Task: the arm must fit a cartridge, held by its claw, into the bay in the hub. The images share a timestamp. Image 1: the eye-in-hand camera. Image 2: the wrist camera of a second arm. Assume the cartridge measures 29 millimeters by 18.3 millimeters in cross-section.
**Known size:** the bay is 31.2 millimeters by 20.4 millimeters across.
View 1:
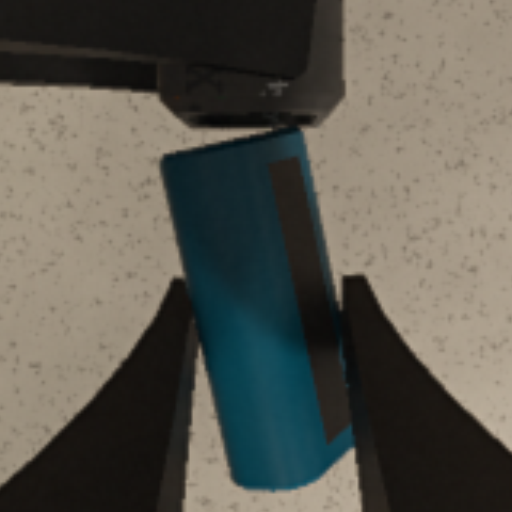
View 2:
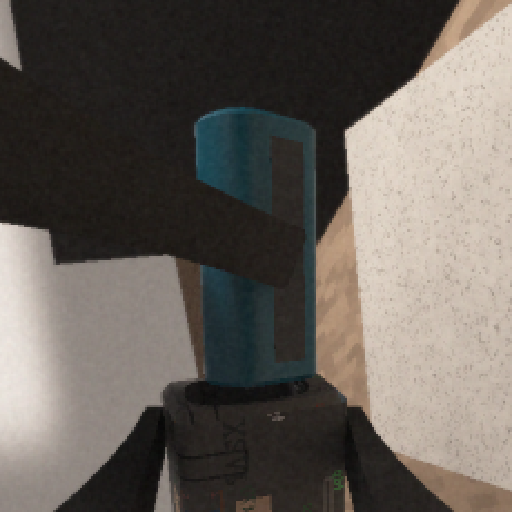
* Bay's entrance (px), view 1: [253, 120]
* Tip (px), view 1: [231, 139]
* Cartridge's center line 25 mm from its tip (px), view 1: [262, 281]
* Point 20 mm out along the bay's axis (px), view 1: [255, 241]
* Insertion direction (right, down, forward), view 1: [-0.02, -0.99, -0.10]
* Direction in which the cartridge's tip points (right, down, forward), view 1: [-0.21, -0.96, -0.17]
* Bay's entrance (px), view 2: [245, 387]
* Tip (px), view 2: [261, 380]
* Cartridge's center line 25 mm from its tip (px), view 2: [259, 274]
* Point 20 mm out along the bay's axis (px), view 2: [242, 307]
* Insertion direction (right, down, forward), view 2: [0.04, 0.93, 0.38]
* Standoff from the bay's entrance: 3 mm
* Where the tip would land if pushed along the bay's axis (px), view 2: [262, 390]
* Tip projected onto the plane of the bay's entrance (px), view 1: [231, 122]
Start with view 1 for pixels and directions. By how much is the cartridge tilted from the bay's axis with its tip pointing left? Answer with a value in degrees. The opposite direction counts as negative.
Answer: +11
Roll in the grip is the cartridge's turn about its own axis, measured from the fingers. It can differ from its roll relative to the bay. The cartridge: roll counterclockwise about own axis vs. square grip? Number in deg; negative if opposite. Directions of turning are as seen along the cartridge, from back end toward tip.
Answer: +30
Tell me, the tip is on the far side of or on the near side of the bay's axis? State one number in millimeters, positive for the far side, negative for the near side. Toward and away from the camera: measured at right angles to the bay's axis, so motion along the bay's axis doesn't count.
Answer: +3
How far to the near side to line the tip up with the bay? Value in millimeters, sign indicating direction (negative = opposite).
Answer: +3
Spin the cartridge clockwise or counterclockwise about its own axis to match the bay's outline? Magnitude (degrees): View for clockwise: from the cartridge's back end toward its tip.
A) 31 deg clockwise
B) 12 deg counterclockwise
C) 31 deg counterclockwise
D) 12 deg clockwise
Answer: A
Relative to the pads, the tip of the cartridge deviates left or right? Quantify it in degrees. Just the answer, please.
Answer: 11 deg left
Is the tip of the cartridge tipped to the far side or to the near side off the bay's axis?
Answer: Near side
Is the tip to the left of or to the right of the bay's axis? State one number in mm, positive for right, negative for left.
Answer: -4
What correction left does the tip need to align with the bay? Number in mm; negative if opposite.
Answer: -4
